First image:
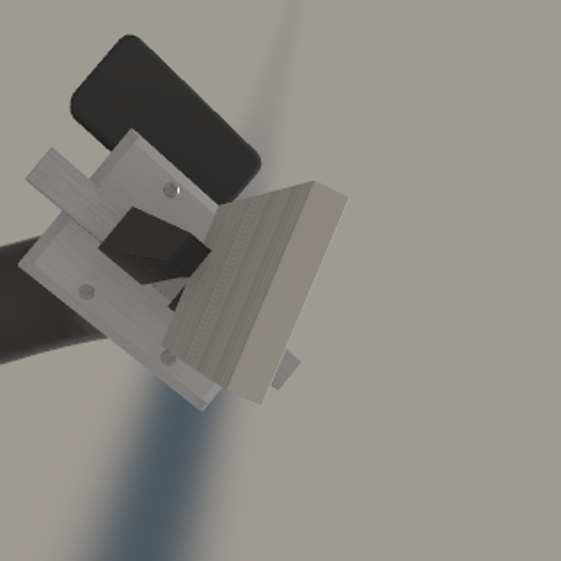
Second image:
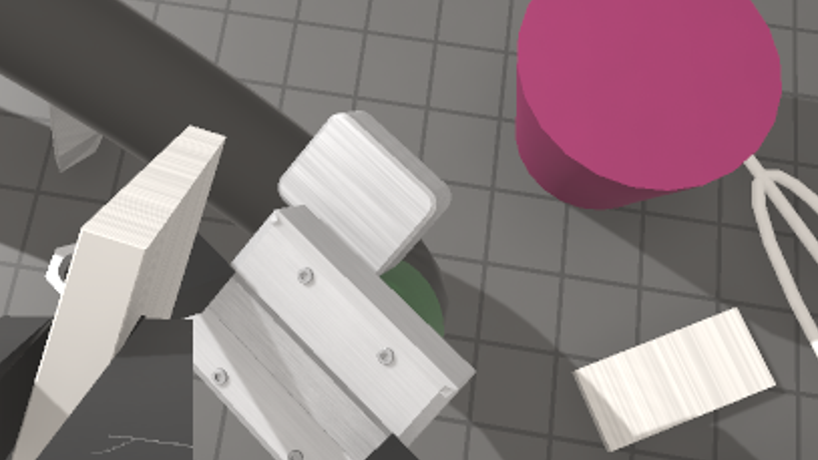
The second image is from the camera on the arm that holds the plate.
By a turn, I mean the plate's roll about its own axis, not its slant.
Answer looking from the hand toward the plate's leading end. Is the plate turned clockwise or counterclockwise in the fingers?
Clockwise
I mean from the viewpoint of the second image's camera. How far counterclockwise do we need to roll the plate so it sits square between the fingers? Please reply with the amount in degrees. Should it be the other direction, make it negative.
17
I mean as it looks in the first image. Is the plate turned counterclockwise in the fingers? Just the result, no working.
Yes
